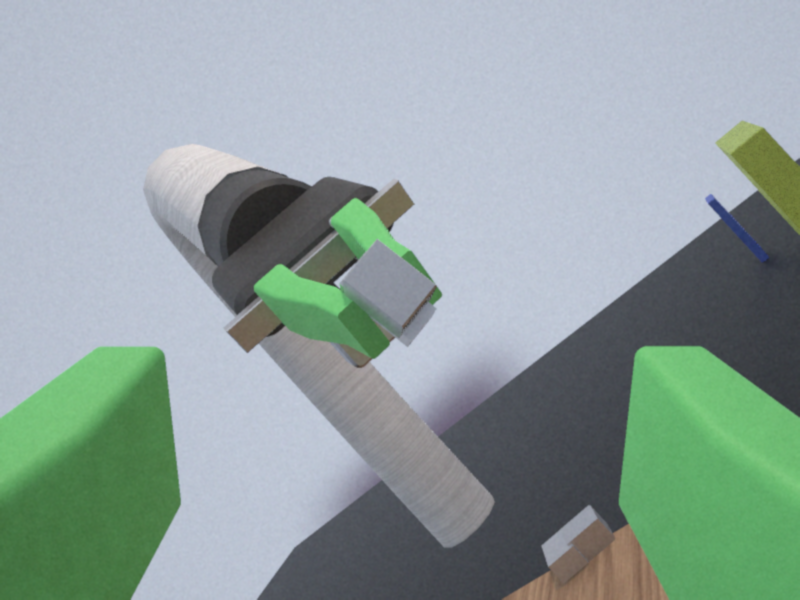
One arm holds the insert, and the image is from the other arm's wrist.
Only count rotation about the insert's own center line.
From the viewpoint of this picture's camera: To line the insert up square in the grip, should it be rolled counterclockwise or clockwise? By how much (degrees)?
8 degrees clockwise

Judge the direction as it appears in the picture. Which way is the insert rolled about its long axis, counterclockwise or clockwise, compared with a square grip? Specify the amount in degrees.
8 degrees counterclockwise

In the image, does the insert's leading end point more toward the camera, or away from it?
Toward
